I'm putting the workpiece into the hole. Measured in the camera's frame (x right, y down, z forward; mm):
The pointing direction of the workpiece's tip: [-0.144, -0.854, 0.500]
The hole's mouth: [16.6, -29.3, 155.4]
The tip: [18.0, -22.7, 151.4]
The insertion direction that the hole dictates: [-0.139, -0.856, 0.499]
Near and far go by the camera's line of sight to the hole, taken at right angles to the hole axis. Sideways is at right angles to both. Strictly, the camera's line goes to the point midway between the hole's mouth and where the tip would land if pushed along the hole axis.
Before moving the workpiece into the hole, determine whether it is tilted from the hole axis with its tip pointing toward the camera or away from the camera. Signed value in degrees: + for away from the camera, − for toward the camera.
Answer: 0.1
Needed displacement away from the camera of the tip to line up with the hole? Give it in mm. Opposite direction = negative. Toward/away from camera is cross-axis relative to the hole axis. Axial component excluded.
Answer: 0.0
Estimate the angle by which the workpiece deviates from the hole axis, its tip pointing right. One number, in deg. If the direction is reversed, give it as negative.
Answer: -0.3
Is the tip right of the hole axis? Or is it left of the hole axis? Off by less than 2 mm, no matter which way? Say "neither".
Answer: neither
